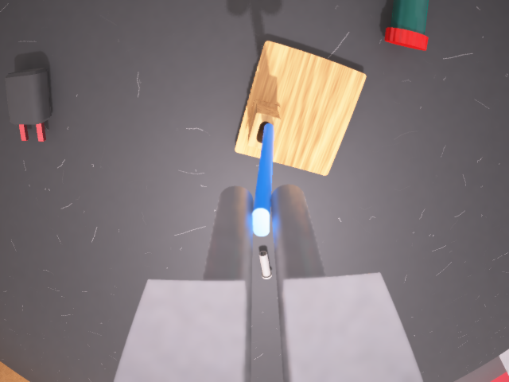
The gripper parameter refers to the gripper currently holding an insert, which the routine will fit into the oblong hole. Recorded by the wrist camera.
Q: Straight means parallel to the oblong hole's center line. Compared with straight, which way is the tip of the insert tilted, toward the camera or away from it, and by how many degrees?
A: Toward the camera, 4°

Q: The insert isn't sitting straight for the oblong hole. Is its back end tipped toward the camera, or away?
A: Away

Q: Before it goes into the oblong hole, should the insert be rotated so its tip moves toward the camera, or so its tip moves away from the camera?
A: It should be rotated so its tip moves away from the camera.

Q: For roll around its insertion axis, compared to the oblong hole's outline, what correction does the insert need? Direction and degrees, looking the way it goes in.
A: Clockwise 17°

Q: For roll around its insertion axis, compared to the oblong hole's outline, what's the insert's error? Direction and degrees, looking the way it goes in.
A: Counterclockwise 17°

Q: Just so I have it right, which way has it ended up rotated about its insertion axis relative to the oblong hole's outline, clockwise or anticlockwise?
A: Anticlockwise

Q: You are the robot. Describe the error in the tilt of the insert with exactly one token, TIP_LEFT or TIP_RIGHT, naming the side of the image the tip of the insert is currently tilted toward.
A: TIP_RIGHT

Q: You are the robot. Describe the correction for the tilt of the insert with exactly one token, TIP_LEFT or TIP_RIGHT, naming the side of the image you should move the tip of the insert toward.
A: TIP_LEFT

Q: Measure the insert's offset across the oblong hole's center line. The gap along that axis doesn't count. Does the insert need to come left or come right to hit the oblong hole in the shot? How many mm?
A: Left, 3.1 mm

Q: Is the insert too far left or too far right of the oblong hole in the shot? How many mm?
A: Right, 3.1 mm
